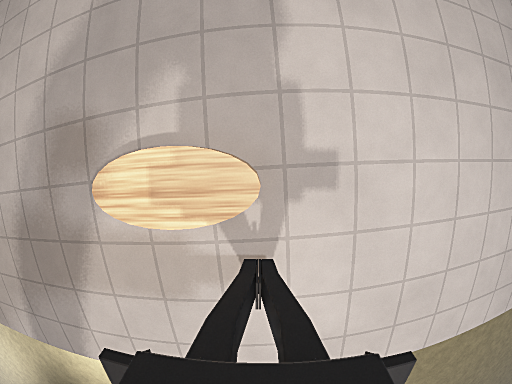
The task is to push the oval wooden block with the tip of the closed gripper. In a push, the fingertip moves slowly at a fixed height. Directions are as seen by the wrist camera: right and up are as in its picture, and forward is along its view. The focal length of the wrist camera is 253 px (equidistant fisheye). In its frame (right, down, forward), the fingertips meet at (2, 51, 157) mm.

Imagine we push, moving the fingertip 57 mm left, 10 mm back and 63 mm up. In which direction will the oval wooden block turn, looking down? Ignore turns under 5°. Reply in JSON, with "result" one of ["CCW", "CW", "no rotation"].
{"result": "CCW"}

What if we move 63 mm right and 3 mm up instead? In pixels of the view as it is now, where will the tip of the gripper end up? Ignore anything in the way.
(352, 263)

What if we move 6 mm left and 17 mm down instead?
(249, 294)

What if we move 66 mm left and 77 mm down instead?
(171, 358)

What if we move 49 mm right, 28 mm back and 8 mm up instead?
(348, 269)
